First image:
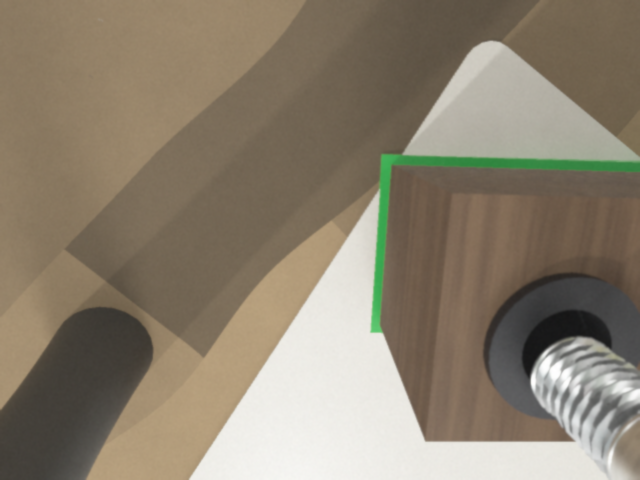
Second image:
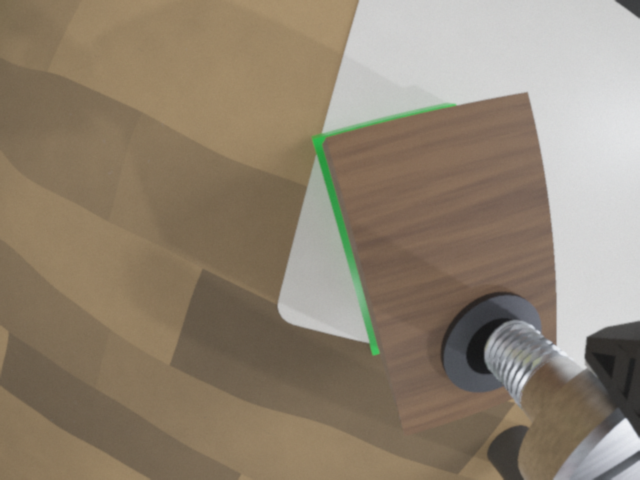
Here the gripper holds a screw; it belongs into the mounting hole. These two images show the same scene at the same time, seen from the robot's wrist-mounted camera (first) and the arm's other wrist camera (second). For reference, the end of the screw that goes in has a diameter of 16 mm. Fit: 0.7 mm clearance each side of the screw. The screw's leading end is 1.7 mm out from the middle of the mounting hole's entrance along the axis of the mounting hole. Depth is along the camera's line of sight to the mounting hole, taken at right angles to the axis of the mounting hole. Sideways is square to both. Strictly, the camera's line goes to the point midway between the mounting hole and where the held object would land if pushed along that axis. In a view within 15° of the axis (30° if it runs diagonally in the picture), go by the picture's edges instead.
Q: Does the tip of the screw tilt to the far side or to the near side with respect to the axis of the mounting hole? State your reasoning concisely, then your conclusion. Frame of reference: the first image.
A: Tip at (569, 372)
10 mm back along its center line: (606, 405)
If it were straight, that would be at (604, 405)
The difference has a component of 1.5 px to the far side
At about 5.02 px/mm, that's 1.5 / 5.02 = 0.3 mm
Its tail end leans asin(0.3 / 10) = 2° that way, so its tip points to the near side
So: Near side
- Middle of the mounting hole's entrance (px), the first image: (566, 351)
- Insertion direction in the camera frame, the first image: [-0.04, -0.26, 0.97]
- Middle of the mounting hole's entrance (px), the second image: (495, 347)
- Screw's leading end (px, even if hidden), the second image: (509, 346)
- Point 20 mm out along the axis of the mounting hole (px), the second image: (530, 389)
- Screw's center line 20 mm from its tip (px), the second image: (547, 385)
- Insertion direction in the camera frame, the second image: [-0.01, -0.23, 0.97]
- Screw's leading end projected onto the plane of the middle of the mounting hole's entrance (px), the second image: (506, 343)
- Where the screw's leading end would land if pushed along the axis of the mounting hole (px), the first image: (563, 367)
